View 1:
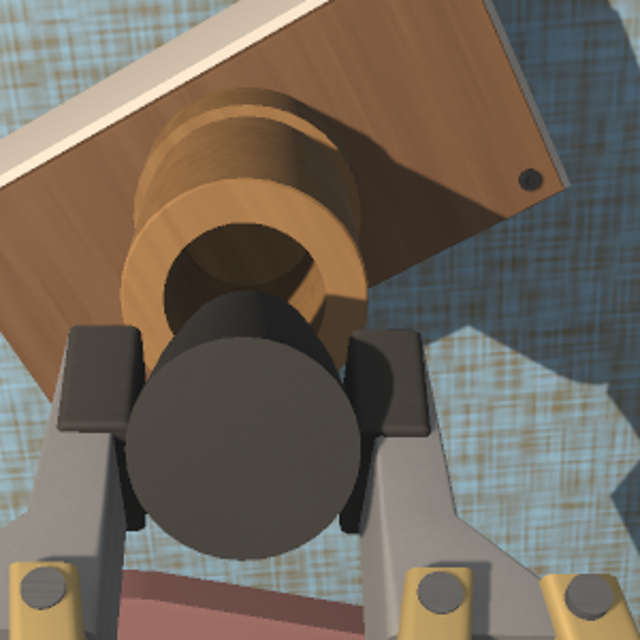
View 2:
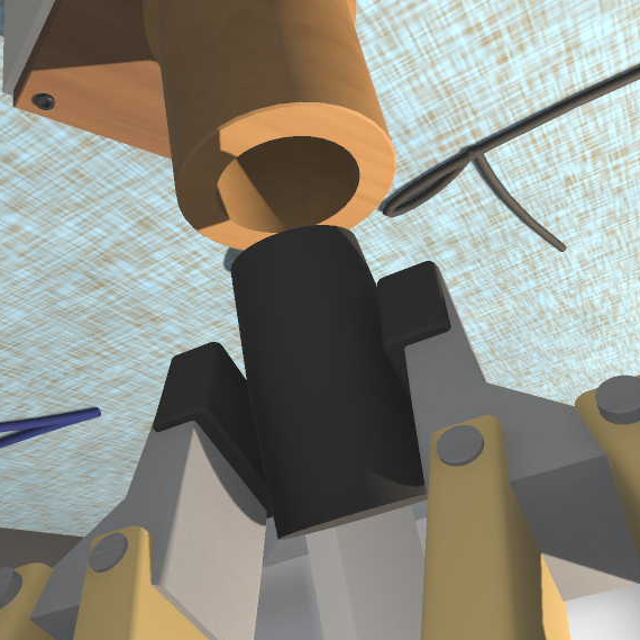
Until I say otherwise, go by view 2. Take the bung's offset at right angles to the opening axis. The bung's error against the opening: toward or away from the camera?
Toward
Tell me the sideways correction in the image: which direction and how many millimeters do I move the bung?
Right, 1.5 mm
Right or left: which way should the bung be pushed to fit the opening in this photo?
It should be pushed to the right.
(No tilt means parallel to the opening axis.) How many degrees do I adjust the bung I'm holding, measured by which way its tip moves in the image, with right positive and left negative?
3°
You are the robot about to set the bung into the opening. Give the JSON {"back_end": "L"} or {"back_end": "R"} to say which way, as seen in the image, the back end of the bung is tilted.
{"back_end": "R"}
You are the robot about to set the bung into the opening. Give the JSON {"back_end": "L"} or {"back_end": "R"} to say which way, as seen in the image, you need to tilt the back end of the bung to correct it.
{"back_end": "L"}
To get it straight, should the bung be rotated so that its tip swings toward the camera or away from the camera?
Away from the camera
